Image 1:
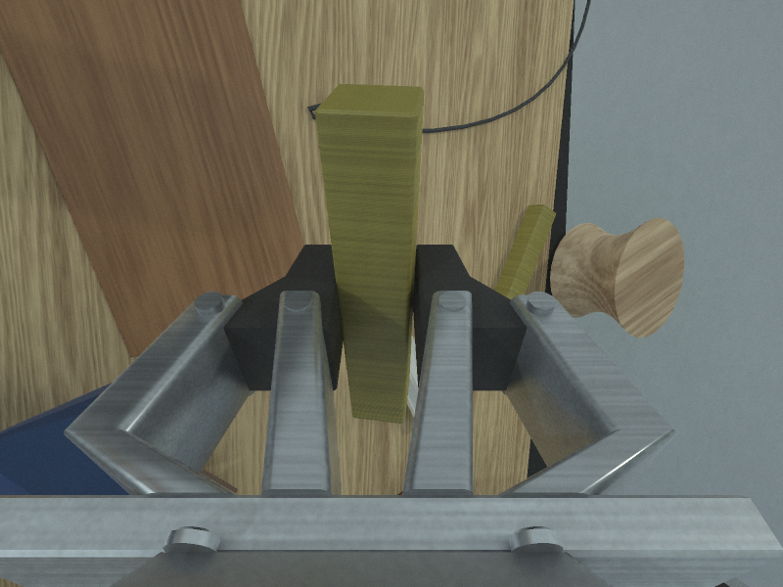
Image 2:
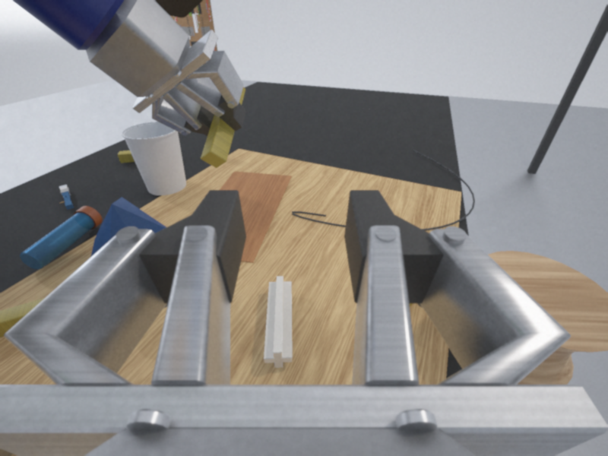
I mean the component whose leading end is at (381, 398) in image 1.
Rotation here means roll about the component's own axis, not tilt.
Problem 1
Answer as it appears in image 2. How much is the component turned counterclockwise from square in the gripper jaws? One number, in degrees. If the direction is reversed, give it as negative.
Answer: 7.7
